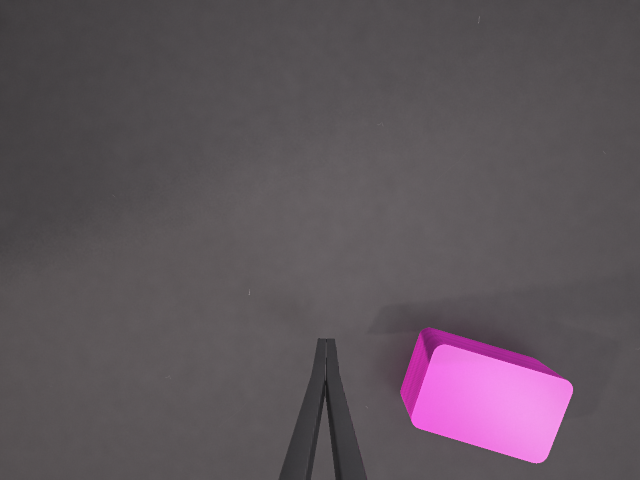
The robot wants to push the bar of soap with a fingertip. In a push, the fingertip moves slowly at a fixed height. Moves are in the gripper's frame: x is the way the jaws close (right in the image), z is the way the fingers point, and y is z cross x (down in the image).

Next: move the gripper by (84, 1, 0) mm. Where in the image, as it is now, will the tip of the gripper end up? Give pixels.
(476, 356)

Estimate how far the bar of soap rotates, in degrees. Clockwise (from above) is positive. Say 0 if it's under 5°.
19

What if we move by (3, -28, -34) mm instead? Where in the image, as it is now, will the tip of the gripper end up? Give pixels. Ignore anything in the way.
(334, 362)

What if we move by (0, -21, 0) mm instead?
(327, 320)

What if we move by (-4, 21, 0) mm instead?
(318, 375)

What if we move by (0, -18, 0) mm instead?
(326, 324)
